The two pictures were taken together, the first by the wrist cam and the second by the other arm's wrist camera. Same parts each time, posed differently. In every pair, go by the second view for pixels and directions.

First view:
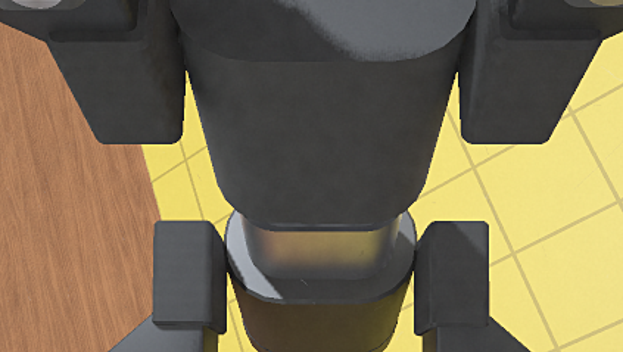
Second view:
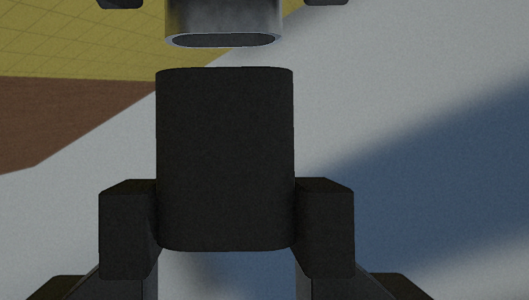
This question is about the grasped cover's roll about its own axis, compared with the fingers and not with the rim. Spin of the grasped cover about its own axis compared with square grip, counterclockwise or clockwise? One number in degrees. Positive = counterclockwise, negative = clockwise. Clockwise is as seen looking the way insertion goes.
0
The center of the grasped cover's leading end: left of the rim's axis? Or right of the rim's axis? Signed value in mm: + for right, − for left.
0.0

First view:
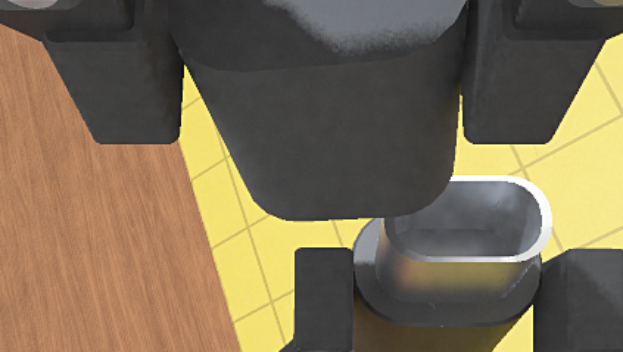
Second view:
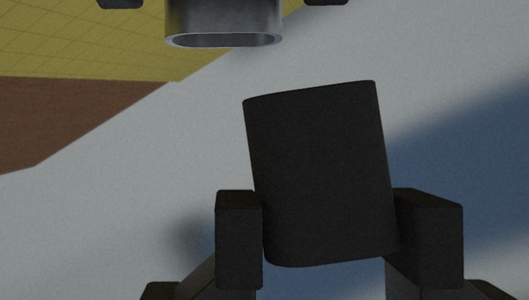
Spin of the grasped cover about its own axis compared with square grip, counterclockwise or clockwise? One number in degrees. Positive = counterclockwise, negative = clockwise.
0
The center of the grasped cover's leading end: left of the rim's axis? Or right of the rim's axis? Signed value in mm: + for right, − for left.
+16.8
